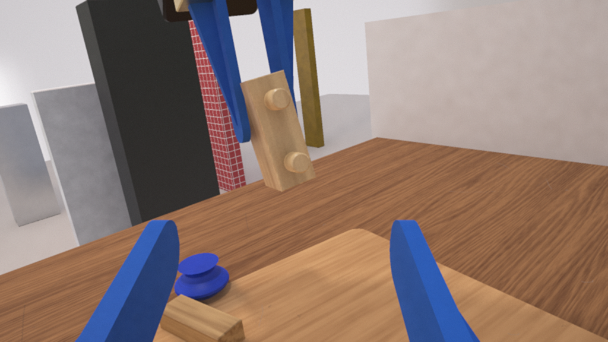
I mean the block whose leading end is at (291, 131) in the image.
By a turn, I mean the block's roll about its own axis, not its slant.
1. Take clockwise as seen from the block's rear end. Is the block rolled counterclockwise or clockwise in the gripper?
Clockwise
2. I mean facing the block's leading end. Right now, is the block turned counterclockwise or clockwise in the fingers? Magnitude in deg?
7 degrees counterclockwise
